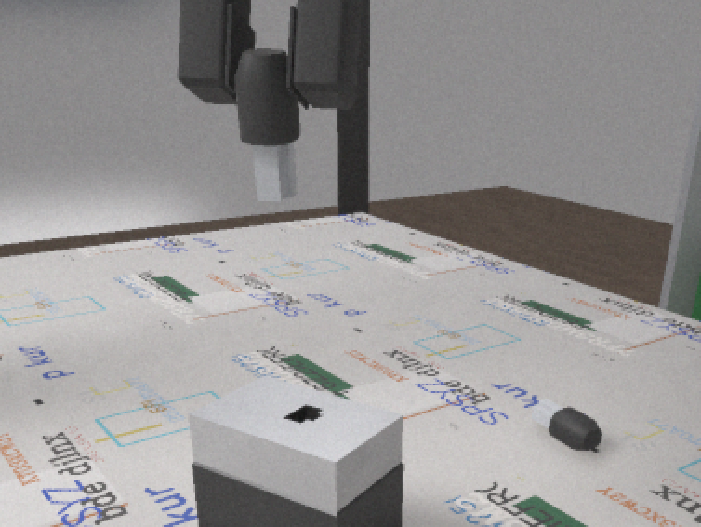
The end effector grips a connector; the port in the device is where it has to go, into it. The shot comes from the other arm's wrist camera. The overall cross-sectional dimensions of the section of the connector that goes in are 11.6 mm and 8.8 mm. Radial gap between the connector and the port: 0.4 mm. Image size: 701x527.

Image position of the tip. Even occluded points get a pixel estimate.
[275, 195]

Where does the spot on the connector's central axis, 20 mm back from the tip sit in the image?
[269, 119]

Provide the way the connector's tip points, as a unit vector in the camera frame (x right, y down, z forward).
[-0.01, 0.84, 0.54]

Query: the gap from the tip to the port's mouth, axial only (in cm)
6.88

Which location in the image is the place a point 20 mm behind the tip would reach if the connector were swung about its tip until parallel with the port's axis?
[271, 118]

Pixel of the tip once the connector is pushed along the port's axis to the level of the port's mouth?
[286, 419]

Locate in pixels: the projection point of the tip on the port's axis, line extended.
[295, 193]

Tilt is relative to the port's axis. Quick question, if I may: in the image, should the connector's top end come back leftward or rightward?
It should come back 2° rightward.

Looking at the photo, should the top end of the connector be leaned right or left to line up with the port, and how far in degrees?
Right, 2°

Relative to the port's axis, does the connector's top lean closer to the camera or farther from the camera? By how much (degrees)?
5° closer

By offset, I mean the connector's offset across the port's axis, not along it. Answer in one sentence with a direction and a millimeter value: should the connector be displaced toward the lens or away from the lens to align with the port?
It should be displaced 3.6 mm away from the lens.

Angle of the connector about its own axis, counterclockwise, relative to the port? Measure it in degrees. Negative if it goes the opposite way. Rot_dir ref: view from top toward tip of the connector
22

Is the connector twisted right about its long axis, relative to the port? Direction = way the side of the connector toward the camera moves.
yes
